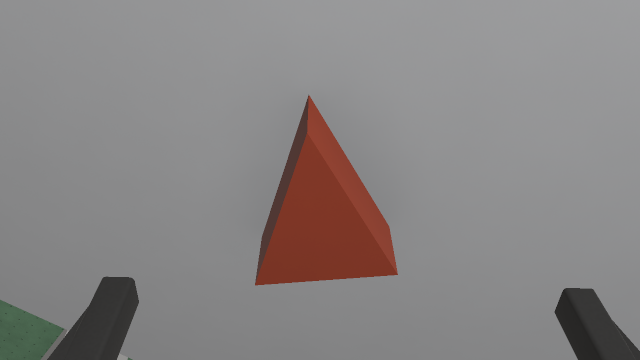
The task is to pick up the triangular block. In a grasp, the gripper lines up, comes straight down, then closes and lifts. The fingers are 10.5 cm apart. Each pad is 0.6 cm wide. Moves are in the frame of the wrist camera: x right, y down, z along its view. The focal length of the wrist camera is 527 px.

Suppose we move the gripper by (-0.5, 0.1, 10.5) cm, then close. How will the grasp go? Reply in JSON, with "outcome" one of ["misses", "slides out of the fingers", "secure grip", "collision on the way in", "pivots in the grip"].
{"outcome": "misses"}

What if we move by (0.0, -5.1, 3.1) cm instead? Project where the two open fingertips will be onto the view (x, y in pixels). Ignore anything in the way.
(172, 101) and (512, 111)
